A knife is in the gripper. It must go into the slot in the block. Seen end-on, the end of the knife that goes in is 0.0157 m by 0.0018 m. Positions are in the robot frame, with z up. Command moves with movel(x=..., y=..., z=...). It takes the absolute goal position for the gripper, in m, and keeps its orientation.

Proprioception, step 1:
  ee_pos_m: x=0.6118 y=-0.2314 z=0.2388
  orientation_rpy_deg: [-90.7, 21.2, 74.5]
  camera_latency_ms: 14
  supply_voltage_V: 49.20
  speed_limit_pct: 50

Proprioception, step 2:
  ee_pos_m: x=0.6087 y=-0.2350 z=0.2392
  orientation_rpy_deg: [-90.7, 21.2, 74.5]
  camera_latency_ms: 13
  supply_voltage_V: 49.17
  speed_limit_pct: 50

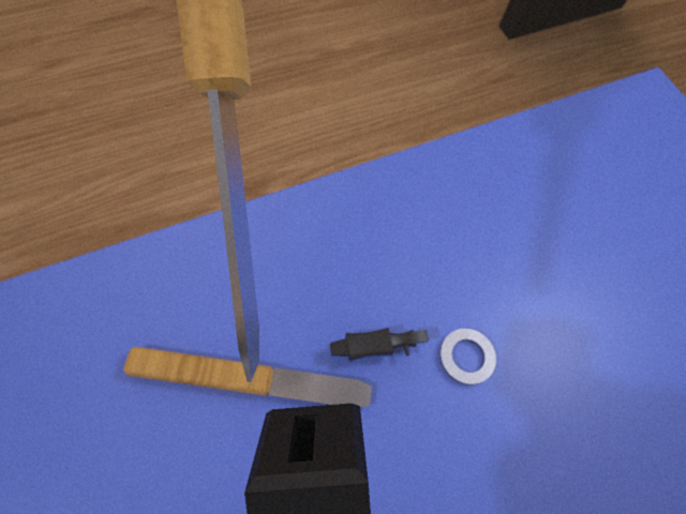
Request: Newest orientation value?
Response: [-90.7, 21.2, 74.5]
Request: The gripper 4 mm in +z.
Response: movel(x=0.6087, y=-0.2350, z=0.2432)
